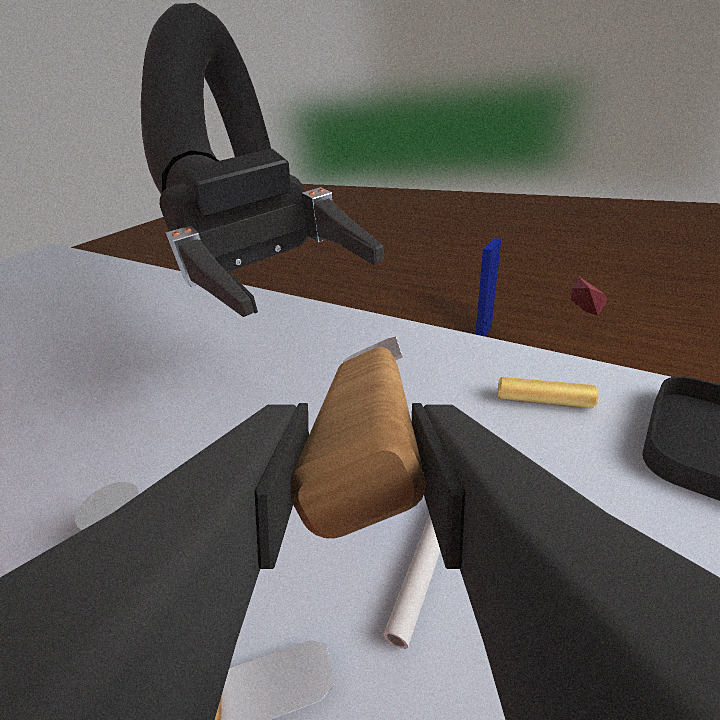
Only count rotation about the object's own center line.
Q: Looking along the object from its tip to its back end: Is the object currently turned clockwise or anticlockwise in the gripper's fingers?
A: Clockwise
